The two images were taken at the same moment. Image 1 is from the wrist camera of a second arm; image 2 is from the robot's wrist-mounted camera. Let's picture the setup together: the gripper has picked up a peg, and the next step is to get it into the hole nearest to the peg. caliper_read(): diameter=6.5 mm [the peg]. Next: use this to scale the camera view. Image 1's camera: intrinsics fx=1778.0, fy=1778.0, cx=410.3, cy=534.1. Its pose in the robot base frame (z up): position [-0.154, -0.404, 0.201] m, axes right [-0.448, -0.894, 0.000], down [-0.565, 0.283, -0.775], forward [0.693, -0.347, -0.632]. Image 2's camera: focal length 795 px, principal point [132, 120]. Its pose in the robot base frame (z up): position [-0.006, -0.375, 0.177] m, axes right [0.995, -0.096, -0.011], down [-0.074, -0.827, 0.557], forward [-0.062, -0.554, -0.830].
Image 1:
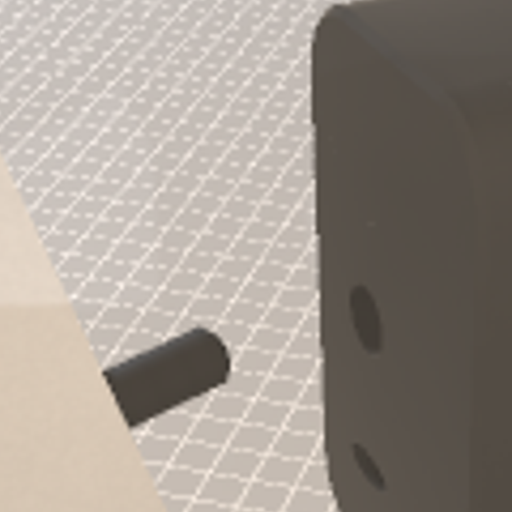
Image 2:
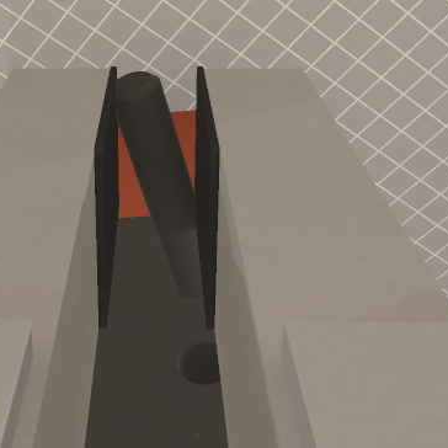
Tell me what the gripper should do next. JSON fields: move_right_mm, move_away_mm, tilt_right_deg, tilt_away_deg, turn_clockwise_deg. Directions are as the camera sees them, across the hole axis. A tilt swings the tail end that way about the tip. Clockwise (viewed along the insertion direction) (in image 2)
{"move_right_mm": 0.0, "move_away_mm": 0.9, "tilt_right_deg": 11, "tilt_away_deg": -4, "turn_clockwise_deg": 0}
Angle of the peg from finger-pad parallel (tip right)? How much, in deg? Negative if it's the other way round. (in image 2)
15
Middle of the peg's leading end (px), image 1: [218, 351]
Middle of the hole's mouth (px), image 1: [366, 319]
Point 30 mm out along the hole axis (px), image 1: [101, 390]
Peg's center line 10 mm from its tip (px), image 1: [136, 390]
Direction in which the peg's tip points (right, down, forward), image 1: [0.79, -0.44, 0.42]
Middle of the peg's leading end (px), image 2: [199, 286]
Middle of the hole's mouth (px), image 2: [204, 362]
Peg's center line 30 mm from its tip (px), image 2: [139, 103]
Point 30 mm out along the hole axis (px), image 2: [193, 211]
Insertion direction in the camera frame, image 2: [0.10, 0.83, 0.55]
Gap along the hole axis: 17.1 mm
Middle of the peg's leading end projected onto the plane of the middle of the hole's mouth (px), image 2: [204, 366]
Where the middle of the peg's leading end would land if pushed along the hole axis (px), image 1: [365, 312]
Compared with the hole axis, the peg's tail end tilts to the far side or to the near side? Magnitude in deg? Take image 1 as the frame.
Near side, 7°
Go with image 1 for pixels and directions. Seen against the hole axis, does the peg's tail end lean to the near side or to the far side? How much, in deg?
Near side, 7°
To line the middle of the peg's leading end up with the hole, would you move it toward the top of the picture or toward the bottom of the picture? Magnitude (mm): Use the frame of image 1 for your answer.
Down, 0.7 mm
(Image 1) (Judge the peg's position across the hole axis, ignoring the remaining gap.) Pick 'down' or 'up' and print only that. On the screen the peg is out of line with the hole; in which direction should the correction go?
down
